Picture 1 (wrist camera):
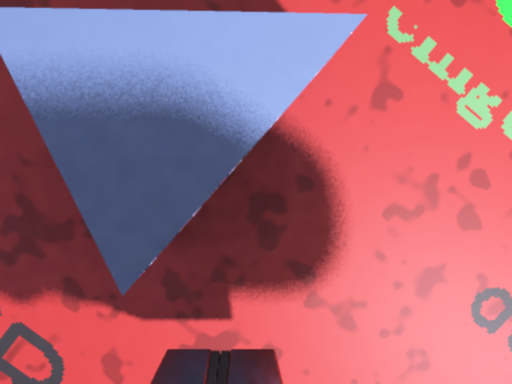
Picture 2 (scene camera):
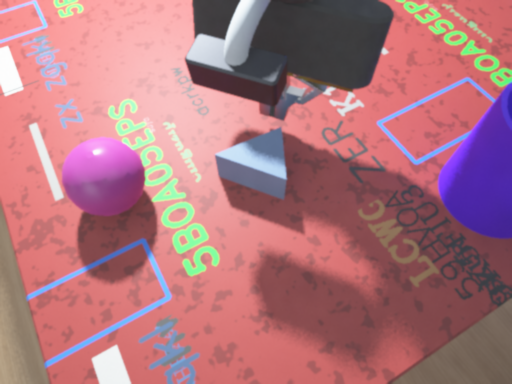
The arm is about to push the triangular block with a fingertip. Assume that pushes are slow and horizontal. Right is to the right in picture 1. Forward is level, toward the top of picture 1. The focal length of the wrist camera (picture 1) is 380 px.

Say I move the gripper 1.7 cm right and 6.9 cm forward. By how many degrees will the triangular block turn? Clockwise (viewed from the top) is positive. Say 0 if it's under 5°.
-15
